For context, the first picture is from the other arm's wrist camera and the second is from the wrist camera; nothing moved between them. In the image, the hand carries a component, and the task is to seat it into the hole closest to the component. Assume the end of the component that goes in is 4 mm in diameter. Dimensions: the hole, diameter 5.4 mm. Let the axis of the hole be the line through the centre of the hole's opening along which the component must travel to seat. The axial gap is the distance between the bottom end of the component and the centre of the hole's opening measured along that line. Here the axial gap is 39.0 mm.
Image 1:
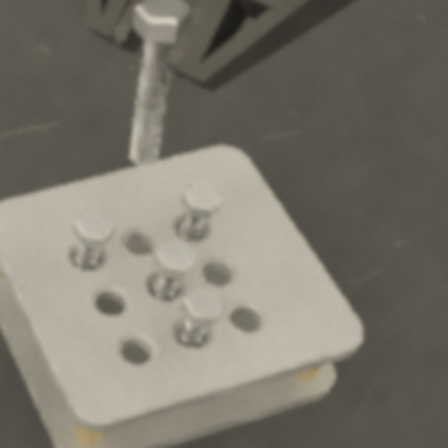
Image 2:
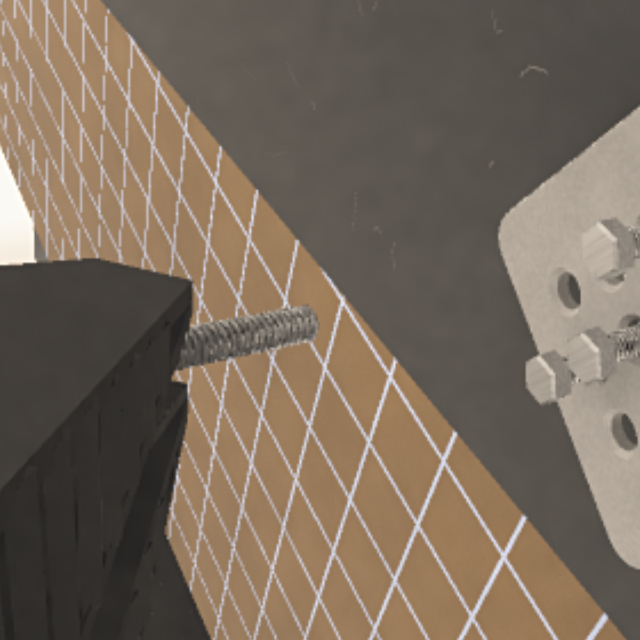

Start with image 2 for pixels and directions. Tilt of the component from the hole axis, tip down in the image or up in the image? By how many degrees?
3 degrees down

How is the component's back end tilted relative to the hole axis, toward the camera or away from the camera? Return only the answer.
Toward

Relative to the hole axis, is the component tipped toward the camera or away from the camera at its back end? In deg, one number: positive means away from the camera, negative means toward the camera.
-9

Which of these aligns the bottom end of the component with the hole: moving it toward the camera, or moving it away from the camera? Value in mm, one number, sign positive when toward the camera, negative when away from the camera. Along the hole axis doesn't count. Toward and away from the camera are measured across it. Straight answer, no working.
2
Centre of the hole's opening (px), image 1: [111, 301]
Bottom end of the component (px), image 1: [143, 157]
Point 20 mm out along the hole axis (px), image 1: [132, 228]
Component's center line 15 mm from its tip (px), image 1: [156, 66]
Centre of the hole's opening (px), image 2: [606, 266]
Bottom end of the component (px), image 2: [308, 323]
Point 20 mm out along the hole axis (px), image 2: [479, 300]
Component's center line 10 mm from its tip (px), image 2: [213, 342]
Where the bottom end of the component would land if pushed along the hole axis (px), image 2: [591, 252]
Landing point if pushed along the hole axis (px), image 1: [101, 313]

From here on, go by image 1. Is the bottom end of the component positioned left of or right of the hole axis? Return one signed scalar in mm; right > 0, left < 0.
-1

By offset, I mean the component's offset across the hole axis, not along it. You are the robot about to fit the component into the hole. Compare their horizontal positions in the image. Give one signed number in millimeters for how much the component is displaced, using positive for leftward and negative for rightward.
+1 mm
